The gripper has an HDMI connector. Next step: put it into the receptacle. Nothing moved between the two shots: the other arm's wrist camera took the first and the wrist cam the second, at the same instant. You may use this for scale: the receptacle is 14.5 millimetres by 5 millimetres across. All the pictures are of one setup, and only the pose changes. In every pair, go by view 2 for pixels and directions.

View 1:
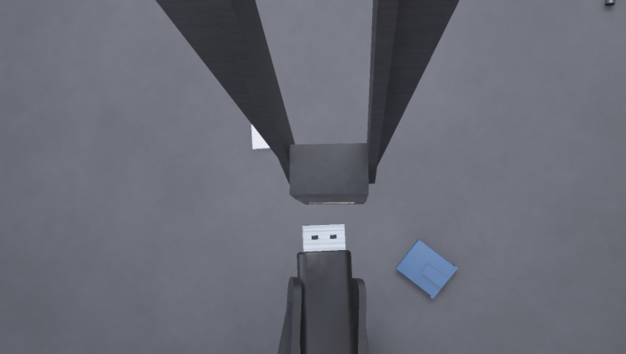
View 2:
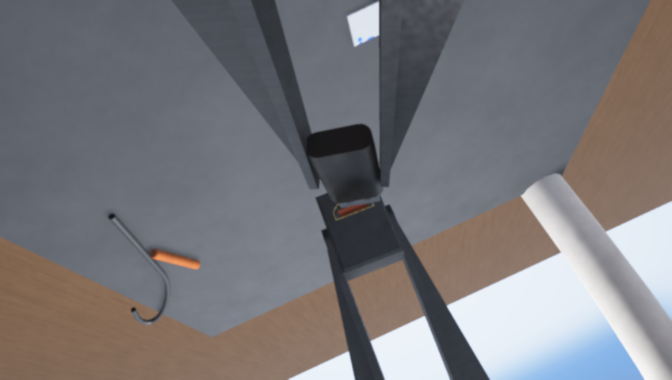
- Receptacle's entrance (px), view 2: (352, 206)
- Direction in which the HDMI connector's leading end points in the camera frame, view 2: [0.17, 0.34, 0.92]

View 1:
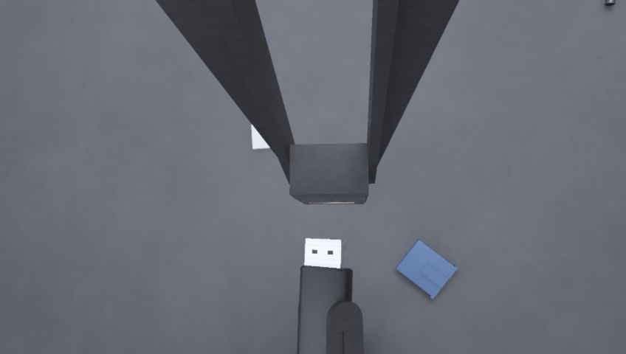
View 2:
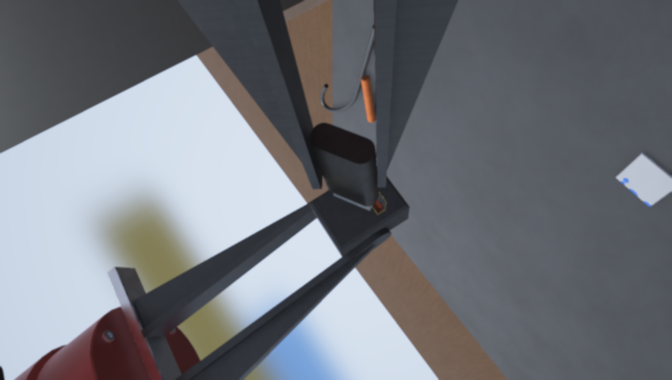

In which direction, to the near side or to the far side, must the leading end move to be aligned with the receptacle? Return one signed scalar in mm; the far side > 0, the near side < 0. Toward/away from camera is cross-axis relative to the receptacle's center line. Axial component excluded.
4
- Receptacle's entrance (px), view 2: (372, 195)
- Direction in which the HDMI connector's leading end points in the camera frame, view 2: [0.11, 0.32, 0.94]

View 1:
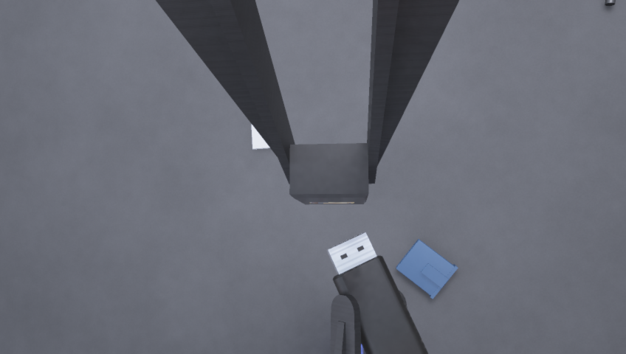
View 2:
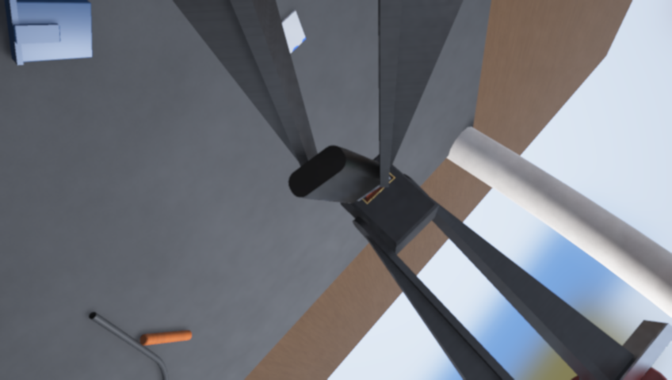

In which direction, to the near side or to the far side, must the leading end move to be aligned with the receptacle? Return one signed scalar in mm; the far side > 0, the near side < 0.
5
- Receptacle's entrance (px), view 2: (376, 185)
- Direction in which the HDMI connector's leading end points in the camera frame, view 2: [0.39, 0.06, 0.92]

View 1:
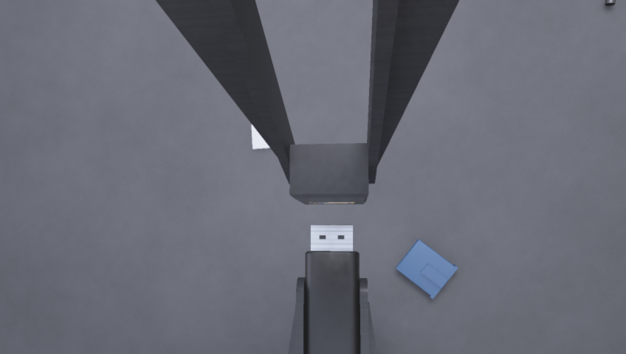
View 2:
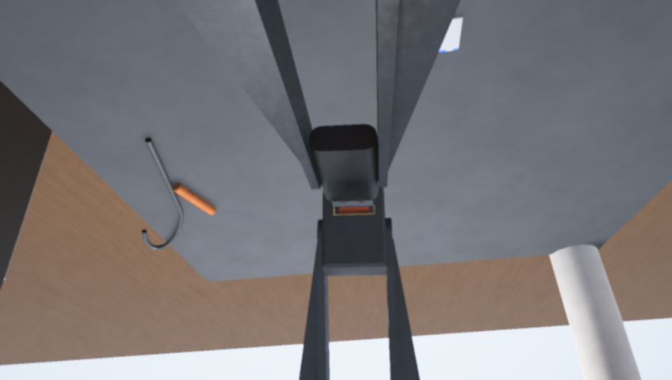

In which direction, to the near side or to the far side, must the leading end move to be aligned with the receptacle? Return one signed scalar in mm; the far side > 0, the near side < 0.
0
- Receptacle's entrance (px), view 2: (354, 207)
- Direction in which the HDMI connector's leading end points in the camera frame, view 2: [0.09, 0.37, 0.92]

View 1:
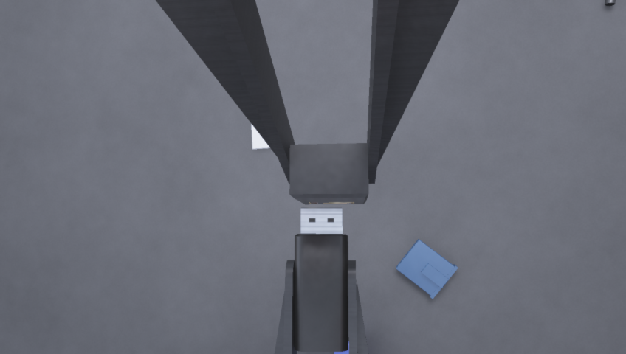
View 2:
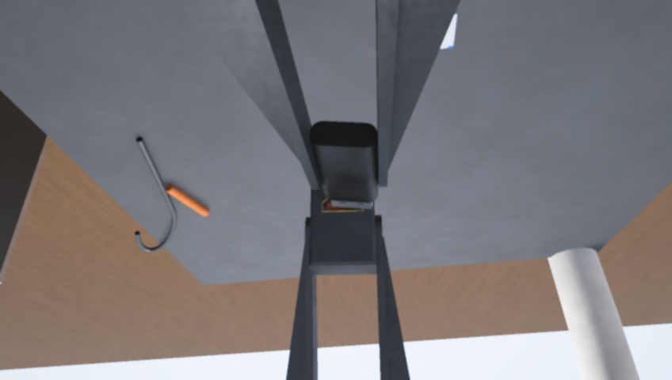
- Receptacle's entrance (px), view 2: (342, 204)
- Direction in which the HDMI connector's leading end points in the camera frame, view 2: [0.09, 0.41, 0.91]
